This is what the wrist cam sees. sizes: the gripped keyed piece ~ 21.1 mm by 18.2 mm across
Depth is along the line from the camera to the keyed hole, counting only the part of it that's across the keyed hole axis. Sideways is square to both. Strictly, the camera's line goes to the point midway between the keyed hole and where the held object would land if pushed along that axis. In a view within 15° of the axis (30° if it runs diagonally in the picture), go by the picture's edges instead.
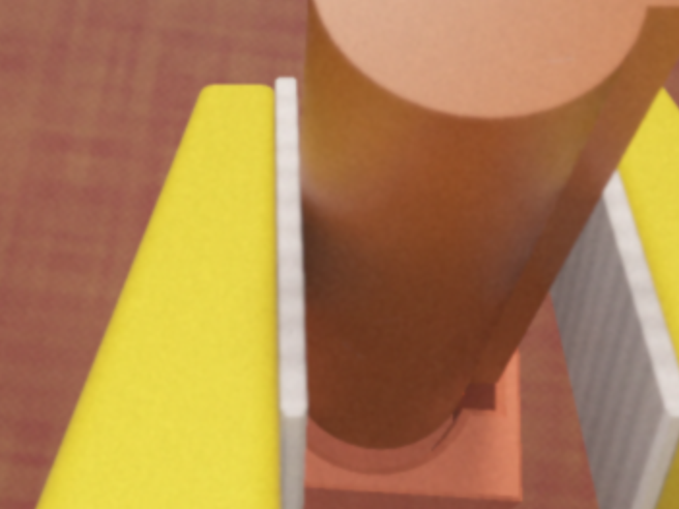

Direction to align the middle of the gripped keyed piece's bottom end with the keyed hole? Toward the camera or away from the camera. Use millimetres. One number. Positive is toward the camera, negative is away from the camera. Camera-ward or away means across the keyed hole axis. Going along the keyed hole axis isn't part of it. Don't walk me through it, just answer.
0.1
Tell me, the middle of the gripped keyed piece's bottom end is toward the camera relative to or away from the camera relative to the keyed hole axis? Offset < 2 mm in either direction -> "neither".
neither
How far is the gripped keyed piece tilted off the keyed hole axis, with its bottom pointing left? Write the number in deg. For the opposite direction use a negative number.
-3
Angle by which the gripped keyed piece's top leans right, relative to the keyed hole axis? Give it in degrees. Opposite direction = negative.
-3
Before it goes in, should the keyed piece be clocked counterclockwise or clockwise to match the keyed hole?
clockwise
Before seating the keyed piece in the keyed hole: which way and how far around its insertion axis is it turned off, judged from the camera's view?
counterclockwise 3°
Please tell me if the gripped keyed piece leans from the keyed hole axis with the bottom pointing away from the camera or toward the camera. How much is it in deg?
1° toward
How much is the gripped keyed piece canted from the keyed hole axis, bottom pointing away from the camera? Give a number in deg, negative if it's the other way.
-1
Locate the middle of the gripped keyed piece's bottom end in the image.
(377, 360)
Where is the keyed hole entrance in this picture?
(373, 369)
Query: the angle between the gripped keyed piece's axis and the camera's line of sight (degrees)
19
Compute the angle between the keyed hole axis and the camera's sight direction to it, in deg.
17
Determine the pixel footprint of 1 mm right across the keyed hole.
9.8
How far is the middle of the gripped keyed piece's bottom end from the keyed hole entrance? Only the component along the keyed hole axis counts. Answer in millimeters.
3.1 mm
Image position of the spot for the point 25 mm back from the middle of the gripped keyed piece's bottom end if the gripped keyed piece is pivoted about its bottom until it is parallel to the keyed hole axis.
(414, 278)
